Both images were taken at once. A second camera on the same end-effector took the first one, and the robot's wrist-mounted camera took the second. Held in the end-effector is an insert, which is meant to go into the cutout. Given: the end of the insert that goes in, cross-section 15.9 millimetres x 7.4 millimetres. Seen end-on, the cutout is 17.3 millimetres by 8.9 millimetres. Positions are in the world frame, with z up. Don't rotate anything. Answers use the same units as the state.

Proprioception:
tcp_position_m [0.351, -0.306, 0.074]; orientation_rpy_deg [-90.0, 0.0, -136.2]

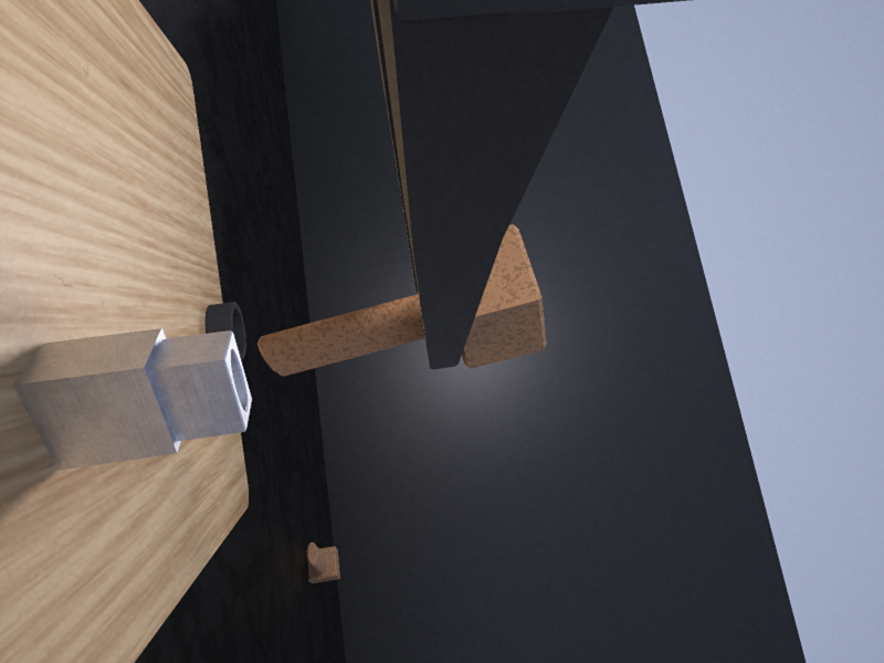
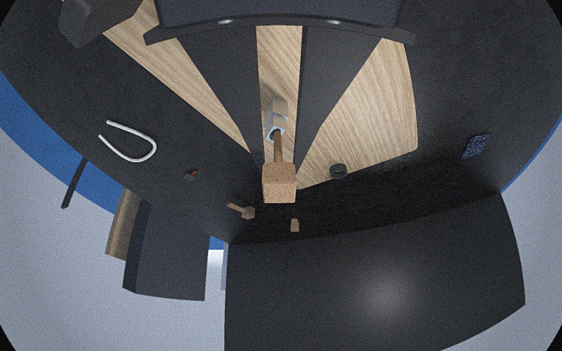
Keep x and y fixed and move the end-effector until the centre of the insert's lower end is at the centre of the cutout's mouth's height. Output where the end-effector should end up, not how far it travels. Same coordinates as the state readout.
[0.351, -0.306, 0.066]

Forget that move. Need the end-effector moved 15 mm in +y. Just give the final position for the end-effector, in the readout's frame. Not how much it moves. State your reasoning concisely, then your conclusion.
Now at [0.351, -0.306, 0.074]
Move by [0.000, 0.015, 0.000]
x: 0.351 + 0.000 = 0.351
y: -0.306 + 0.015 = -0.291
z: 0.074 + 0.000 = 0.074
Answer: [0.351, -0.291, 0.074]
